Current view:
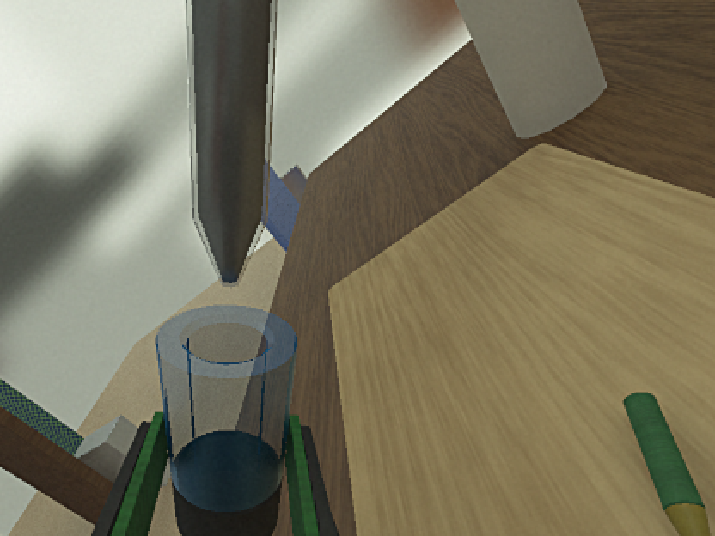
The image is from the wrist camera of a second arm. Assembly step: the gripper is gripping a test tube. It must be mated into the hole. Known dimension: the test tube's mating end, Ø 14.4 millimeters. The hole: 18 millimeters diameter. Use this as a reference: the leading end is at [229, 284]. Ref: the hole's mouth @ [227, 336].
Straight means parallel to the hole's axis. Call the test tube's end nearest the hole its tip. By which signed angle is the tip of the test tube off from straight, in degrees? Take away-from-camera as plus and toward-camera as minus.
-6°

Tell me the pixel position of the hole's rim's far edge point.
[227, 317]

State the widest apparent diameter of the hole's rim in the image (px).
81 px

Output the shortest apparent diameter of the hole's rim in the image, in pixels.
41 px

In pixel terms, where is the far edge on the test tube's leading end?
[229, 281]

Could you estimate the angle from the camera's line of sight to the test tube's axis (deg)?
72°

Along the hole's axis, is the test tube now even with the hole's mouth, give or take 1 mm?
no

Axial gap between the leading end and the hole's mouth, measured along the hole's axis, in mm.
12.0 mm

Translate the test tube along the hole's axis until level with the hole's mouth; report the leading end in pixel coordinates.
[229, 334]

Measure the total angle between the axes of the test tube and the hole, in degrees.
6°
